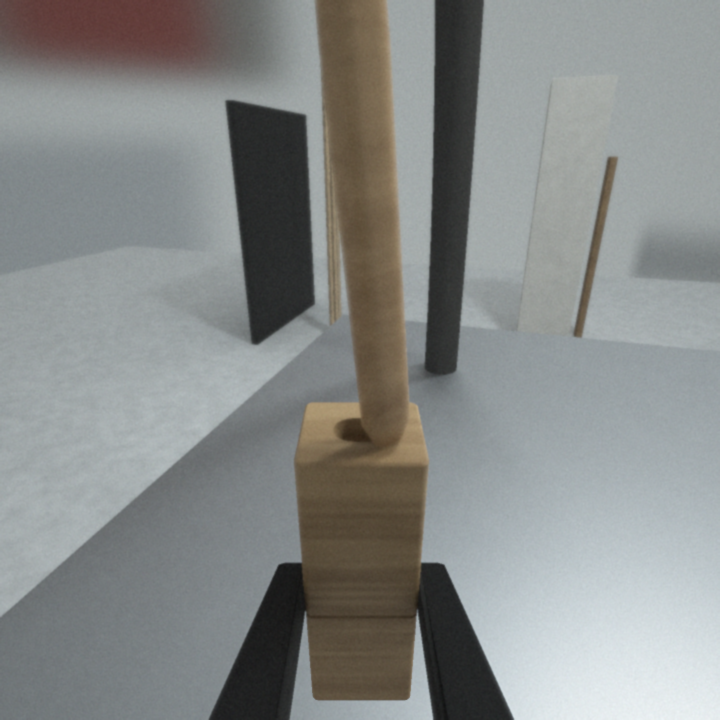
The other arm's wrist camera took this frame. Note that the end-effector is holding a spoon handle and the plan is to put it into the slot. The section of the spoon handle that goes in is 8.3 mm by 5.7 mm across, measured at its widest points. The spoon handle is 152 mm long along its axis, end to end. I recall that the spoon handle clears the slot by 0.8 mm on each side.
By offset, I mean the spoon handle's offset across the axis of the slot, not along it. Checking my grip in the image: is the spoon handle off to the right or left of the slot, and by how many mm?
Right, 4.5 mm
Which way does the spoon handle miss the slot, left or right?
right
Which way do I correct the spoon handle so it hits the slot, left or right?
left
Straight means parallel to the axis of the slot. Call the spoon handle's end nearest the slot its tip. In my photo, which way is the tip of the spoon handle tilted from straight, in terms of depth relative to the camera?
Away from the camera
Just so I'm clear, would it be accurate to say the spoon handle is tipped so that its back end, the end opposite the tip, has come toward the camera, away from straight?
Yes
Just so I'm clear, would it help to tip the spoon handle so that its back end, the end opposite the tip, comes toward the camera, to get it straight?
No
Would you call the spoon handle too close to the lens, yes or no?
Yes
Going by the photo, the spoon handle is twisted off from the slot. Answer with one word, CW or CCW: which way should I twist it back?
CW
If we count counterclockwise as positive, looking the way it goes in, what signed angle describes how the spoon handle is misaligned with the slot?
30°
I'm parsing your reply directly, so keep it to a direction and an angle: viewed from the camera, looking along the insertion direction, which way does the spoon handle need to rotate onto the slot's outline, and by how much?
clockwise 30°
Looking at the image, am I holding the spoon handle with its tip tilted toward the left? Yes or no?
No
